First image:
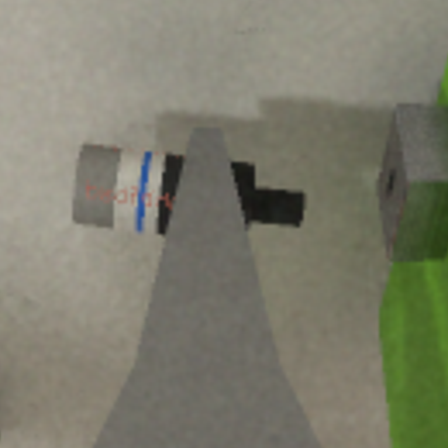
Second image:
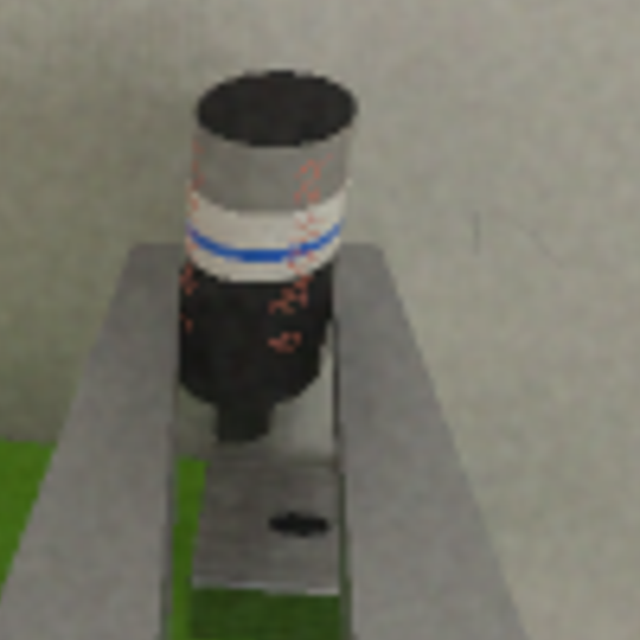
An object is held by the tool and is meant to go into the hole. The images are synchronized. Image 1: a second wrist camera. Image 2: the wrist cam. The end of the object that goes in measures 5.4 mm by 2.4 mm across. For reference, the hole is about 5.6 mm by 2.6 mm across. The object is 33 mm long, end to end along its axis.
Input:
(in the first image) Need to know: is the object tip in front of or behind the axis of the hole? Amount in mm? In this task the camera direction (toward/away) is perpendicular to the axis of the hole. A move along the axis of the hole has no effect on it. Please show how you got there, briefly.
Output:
The first image: tip at (303, 209), hole at (390, 183)
The second image: tip at (242, 434), hole at (299, 524)
Let g be the gap along the axis, d the offset away from the first image's camera, and s the offset downward in the first image
s ≈ 3.9 mm
In the first image it looks 12.6 mm out along the axis: 0.98 g + 0.2 d = 12.6
In the second image it looks -5.2 mm across the axis (right is positive): -0.75 d - 0.67 s = -5.2
Solving: g = 12.2 mm, d = 3.4 mm
Final answer: 3.4 mm behind

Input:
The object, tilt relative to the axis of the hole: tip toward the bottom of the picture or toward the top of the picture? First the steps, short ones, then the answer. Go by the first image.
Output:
Tip at (303, 209)
30 mm back along its center line: (97, 186)
If it were straight, that would be at (96, 202)
The difference has a component of 16.2 px toward the top of the picture
At about 6.82 px/mm, that's 16.2 / 6.82 = 2.4 mm
Its rear end leans asin(2.4 / 30) = 5° that way, so its tip points toward the bottom of the picture
Final answer: down
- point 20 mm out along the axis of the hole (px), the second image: (309, 367)
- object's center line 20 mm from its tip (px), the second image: (262, 247)
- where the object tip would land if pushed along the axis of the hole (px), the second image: (239, 525)
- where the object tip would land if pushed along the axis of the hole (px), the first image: (385, 210)

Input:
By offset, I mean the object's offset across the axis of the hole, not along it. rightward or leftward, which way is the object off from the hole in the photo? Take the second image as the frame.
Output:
leftward

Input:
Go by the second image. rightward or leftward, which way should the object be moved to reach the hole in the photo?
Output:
rightward

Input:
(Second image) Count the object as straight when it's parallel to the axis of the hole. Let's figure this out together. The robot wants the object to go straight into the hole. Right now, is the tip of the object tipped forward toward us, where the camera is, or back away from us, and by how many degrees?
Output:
Forward toward us, 3 degrees.

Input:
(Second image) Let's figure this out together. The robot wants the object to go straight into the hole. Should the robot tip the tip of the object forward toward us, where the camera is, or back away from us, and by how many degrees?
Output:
Back away from us, 3 degrees.

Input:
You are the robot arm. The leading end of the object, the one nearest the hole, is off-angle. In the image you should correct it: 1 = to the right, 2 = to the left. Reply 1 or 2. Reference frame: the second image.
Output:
1

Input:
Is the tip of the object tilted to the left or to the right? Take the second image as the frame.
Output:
The tip is tilted to the left.
